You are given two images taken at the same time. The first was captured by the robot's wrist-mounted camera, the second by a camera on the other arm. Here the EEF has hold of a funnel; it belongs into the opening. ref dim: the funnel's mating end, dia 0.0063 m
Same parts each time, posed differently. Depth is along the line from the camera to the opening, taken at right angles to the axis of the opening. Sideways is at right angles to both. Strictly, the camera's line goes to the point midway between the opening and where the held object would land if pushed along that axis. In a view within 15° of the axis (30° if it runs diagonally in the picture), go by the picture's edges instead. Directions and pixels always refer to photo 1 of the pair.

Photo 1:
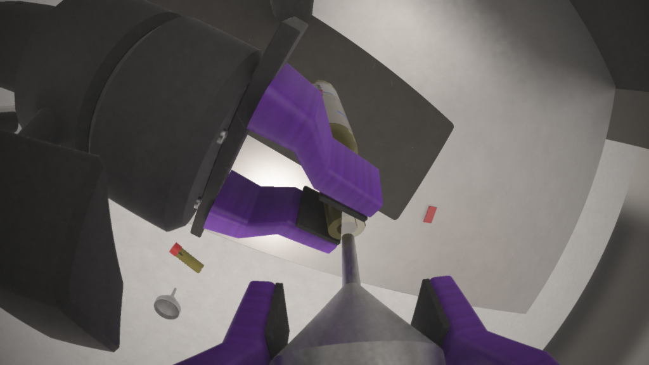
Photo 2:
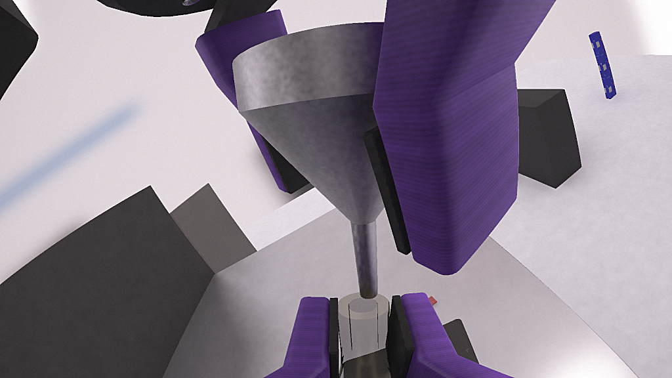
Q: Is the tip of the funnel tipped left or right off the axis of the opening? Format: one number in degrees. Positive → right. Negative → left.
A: 5.6
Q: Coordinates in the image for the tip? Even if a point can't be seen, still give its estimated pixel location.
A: (347, 237)

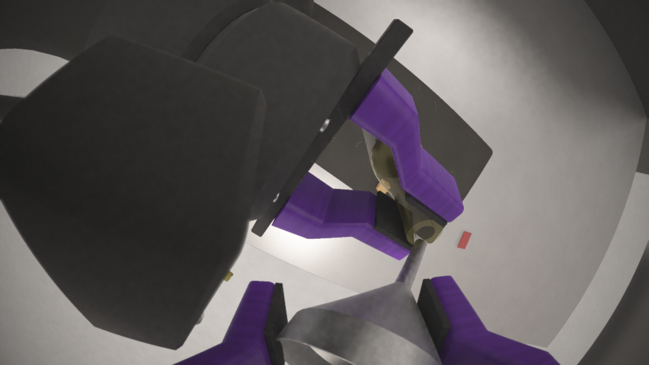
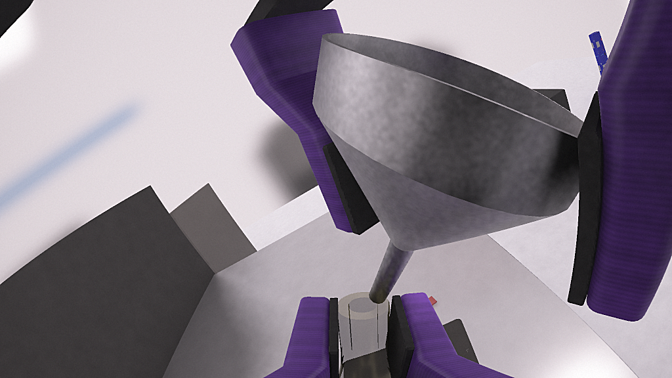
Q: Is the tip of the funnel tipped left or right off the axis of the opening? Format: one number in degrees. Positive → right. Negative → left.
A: 26.1
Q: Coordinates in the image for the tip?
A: (420, 243)

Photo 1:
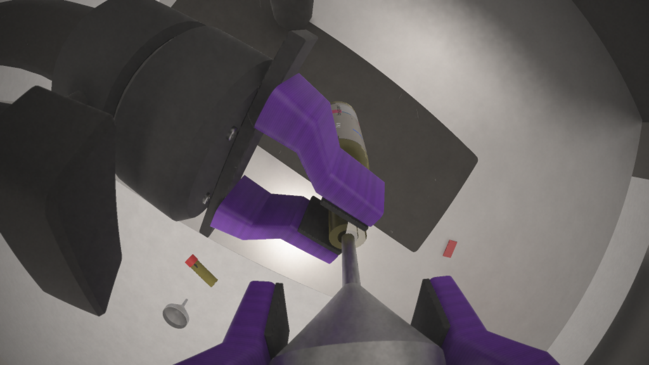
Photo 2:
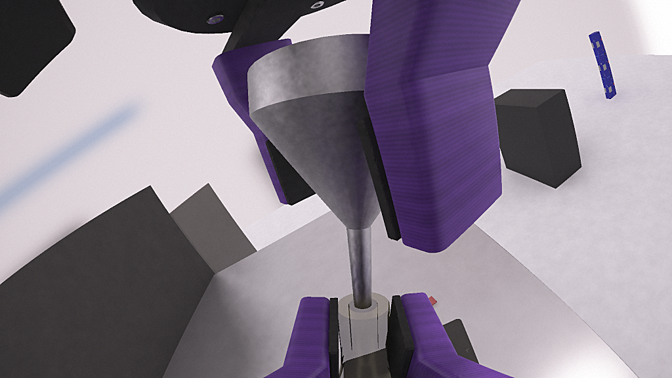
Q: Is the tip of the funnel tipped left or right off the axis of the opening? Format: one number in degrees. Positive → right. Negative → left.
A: 0.0
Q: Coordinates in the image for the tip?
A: (347, 237)

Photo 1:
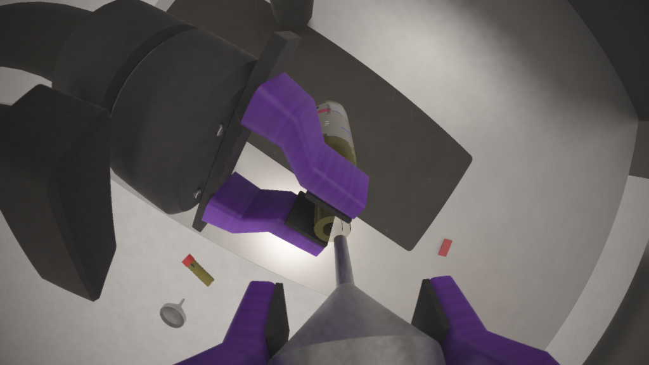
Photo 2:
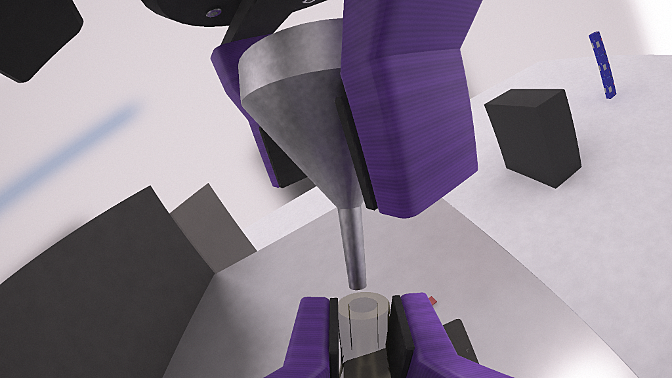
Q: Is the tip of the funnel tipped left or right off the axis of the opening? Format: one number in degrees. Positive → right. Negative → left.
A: -2.3
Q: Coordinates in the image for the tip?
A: (340, 239)

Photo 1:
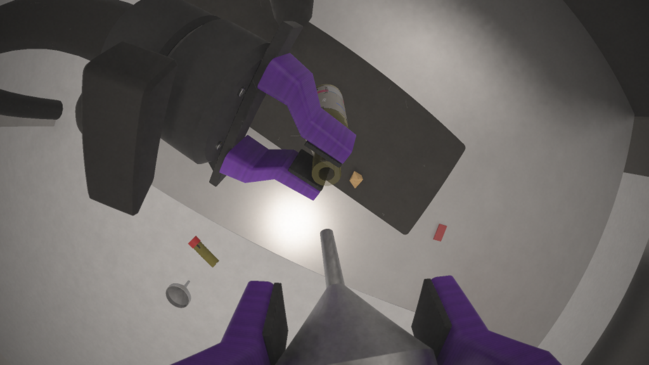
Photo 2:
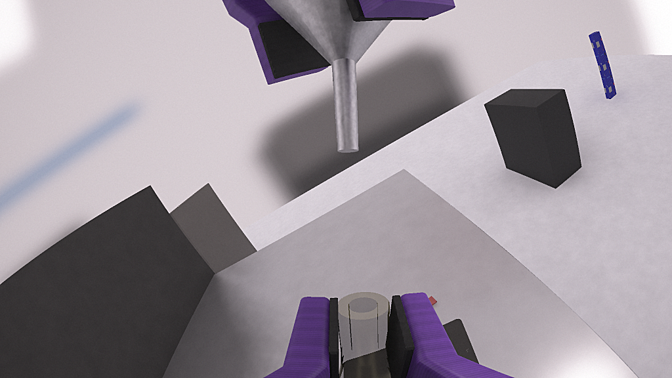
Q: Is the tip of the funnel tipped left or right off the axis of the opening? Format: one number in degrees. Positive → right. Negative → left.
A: -7.6
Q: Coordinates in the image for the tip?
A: (326, 232)

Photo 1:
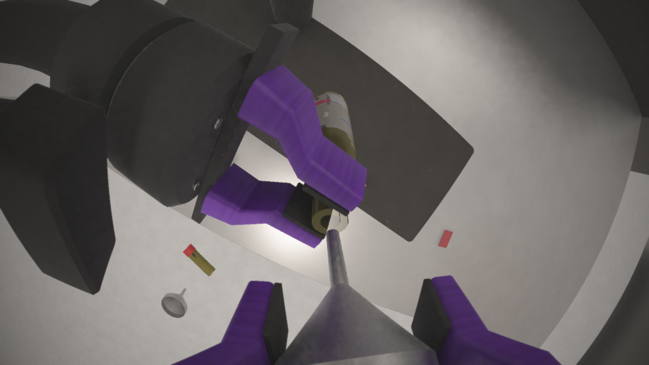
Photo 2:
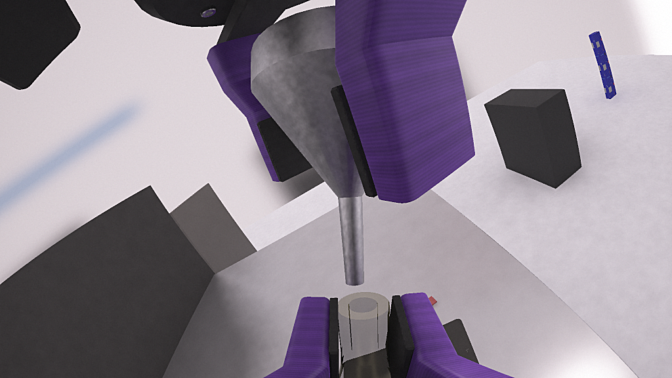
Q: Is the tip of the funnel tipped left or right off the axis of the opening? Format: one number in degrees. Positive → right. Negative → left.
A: -5.4
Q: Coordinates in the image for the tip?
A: (332, 233)
